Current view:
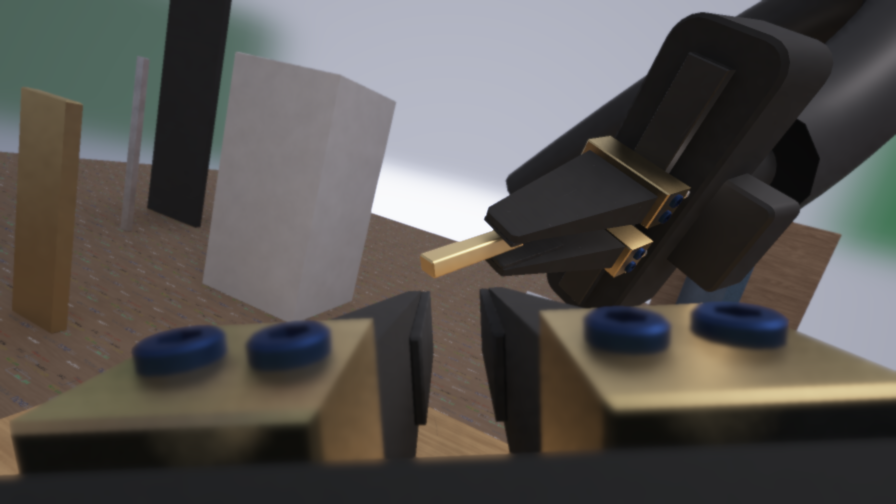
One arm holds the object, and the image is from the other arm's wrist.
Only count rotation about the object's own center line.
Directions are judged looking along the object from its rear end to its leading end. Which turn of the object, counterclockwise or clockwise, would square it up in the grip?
counterclockwise
